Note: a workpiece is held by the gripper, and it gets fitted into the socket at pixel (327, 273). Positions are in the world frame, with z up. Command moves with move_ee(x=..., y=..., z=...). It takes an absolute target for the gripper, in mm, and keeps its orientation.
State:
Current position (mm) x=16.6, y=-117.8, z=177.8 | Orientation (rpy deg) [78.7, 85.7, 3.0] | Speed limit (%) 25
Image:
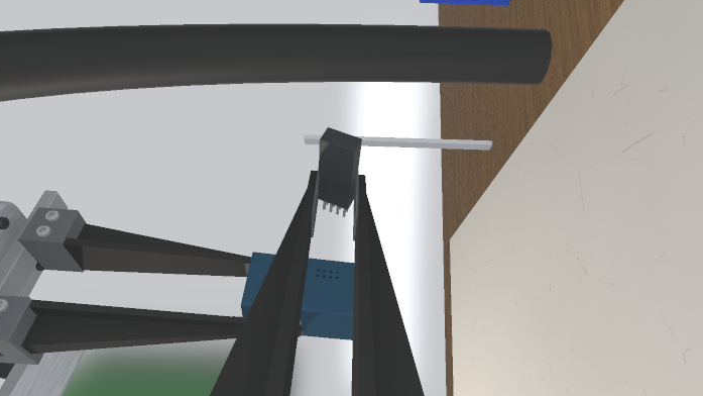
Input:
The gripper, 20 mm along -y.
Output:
move_ee(x=16.6, y=-137.8, z=177.8)
